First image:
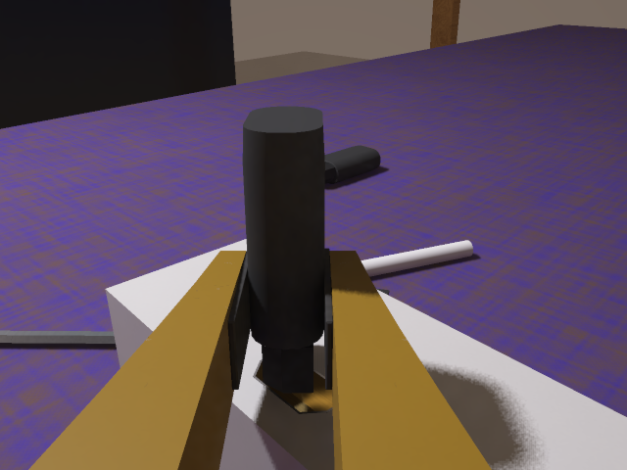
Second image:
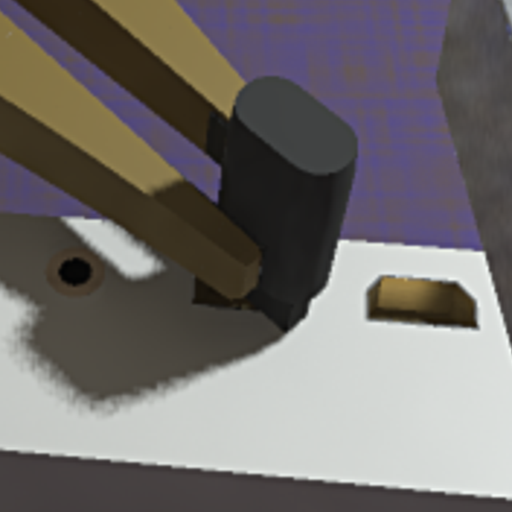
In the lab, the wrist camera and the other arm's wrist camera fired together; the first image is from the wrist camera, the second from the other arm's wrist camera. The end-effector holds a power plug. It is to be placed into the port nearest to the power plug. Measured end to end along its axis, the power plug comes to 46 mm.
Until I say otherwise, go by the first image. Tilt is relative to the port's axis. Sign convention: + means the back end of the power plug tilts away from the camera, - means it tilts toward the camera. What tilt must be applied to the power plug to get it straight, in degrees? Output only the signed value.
-3
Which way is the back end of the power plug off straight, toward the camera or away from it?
Away from the camera, by 3°.
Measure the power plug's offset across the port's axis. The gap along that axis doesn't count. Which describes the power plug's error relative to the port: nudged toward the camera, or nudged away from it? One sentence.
It's nudged away from the camera.
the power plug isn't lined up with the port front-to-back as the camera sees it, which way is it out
back, away from the camera
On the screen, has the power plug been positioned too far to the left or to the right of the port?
It has been positioned too far to the left.
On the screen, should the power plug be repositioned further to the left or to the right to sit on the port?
It should be repositioned further to the right.
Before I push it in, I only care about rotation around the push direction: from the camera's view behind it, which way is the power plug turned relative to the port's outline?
Clockwise
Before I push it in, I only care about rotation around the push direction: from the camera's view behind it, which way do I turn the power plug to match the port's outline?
Counterclockwise
